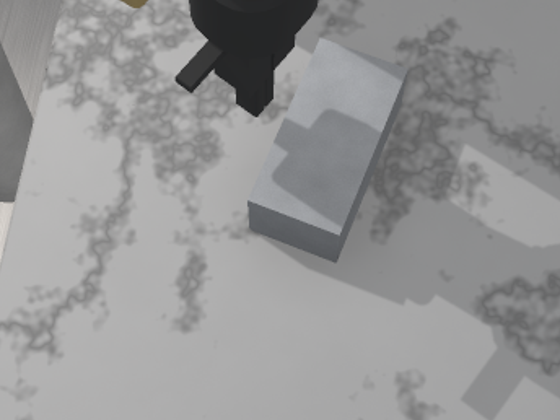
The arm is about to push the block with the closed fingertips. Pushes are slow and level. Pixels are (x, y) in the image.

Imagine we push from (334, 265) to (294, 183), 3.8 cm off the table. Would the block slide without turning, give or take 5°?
No
